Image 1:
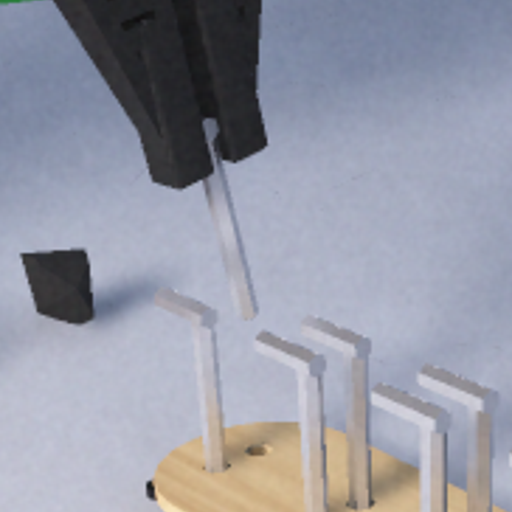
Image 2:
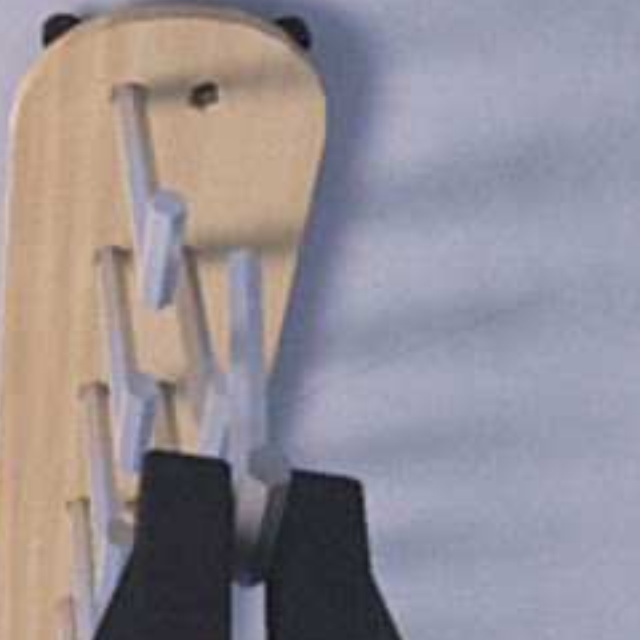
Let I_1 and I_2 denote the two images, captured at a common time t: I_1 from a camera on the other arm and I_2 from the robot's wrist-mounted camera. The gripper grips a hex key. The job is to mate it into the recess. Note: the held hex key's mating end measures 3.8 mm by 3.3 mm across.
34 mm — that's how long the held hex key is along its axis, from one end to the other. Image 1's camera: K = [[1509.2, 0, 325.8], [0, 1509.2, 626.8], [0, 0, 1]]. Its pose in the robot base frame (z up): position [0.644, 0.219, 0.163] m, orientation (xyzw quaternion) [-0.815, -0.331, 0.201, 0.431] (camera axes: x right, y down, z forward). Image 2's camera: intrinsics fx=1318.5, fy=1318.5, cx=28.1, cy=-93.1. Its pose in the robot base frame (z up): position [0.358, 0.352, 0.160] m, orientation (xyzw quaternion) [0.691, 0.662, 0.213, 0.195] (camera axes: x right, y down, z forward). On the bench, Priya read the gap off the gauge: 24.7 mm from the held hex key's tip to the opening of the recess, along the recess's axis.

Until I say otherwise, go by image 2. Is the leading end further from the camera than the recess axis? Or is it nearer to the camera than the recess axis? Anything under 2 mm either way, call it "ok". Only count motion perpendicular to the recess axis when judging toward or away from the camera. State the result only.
ok
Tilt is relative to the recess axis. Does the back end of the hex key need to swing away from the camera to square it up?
Yes
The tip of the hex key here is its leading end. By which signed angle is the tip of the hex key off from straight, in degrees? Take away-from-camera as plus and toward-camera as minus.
+5°
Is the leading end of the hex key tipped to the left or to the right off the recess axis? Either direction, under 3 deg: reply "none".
Right
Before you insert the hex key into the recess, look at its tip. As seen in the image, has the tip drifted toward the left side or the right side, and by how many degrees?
The right side, 9 degrees
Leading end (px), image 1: (248, 316)
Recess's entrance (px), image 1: (258, 449)
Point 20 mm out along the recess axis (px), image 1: (250, 342)
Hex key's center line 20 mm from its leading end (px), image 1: (220, 202)
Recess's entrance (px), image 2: (206, 97)
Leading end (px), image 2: (243, 260)
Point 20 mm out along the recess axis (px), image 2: (235, 226)
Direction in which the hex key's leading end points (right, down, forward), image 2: [0.13, -0.51, 0.85]
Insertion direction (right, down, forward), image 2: [-0.04, -0.55, 0.83]
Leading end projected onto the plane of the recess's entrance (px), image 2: (207, 96)
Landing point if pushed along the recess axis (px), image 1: (258, 449)
